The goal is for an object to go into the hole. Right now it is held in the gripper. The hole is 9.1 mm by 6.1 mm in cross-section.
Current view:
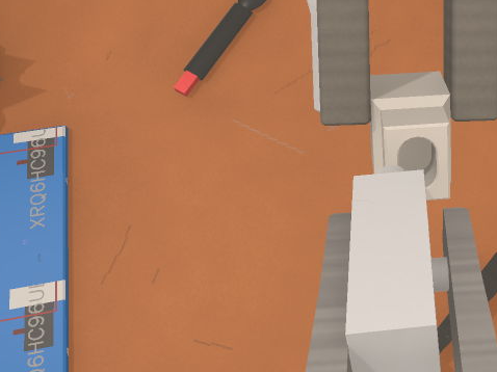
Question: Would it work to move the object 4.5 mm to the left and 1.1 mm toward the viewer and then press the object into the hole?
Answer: No. That move goes the wrong way. Swing the object's rear end 5.5 degrees to the right and 11.1 degrees toward the viewer, pivoting on its tip. Twist it 3.6 degrees clockwise, as seen from its rear end. Shift the object 4.5 mm to the right and 1.1 mm toward the viewer. Then push it straight in.
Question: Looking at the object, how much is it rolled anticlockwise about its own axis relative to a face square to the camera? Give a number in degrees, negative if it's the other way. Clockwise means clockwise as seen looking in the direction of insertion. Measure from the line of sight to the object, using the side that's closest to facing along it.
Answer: 4.3
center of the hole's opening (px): (418, 164)
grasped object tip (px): (392, 184)
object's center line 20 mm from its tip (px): (394, 277)
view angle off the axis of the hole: 25.4 degrees
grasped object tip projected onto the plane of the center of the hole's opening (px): (391, 176)
